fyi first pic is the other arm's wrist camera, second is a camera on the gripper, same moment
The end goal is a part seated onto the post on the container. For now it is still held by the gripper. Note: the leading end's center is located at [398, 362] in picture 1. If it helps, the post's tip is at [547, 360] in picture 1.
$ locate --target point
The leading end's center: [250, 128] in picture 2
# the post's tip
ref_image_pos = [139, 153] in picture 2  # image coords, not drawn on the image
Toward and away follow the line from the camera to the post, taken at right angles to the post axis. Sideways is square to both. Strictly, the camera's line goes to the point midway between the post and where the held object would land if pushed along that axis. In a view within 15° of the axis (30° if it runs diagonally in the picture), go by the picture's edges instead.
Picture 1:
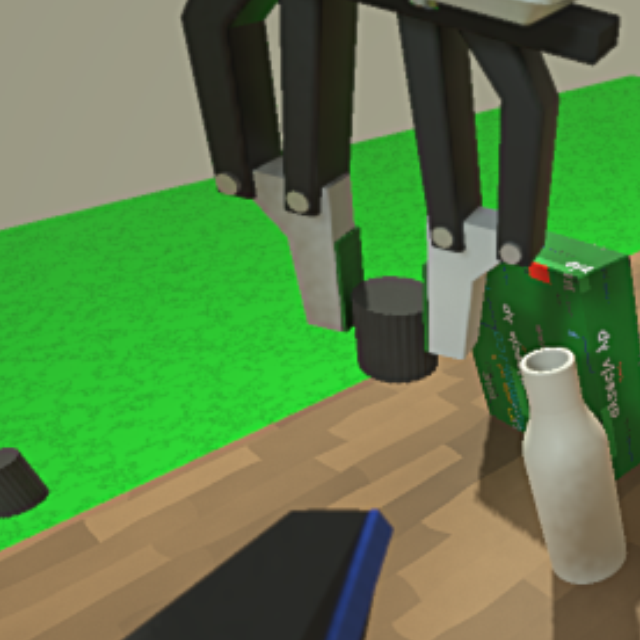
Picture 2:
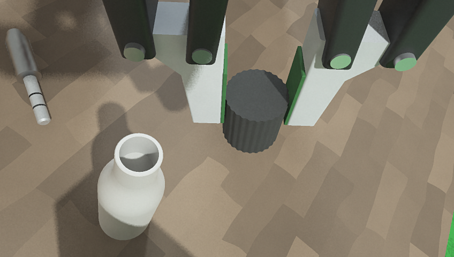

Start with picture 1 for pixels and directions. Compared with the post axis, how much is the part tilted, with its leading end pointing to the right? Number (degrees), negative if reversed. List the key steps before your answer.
Leading end at [398, 362]
20 mm back along its center line: [395, 295]
If it were straight, that would be at [373, 292]
The difference has a component of 20.4 px to the right
At about 4.32 px/mm, that's 20.4 / 4.32 = 4.7 mm
Its back end leans asin(4.7 / 20) = 14° that way, so its leading end points to the left
Final answer: -14
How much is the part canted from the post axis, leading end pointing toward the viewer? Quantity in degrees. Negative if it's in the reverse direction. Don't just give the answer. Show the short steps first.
If it were straight, the part would be seen about 64° from end-on
It's seen about 55° from end-on
Its back end leans 64 - 55 = 9° toward the viewer, so its leading end points away from the viewer
Final answer: -9
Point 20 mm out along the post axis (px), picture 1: [533, 294]
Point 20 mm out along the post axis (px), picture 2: [146, 123]
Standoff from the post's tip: 6.8 mm
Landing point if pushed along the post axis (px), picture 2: [243, 137]
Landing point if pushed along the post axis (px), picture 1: [406, 383]
